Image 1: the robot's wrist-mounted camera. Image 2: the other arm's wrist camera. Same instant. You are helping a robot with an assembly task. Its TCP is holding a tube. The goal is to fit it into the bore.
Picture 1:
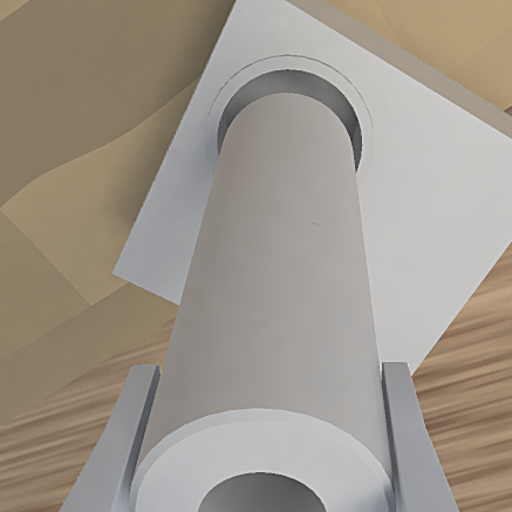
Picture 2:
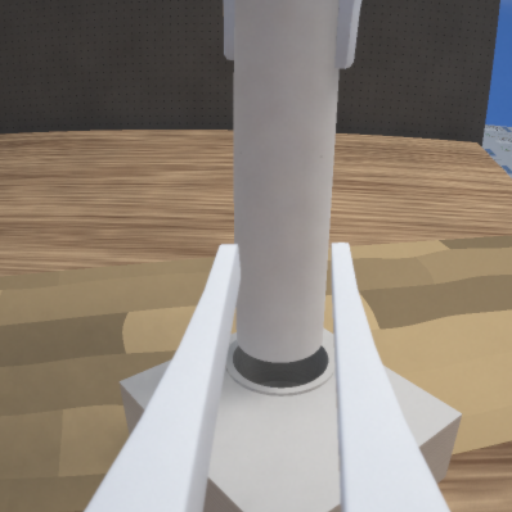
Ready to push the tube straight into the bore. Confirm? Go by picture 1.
Yes. It's lined up and straight, so slide it straight in.
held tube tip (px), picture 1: (287, 161)
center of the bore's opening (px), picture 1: (289, 146)
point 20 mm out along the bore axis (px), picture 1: (288, 172)
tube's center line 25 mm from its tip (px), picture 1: (285, 198)
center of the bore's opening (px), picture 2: (280, 357)
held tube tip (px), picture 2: (279, 336)
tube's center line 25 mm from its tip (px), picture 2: (280, 280)
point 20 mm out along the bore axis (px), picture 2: (281, 315)
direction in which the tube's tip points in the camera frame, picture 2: [-0.05, 0.87, 0.49]
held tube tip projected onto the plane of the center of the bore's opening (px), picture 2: (279, 358)
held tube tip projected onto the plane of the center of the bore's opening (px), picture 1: (288, 148)
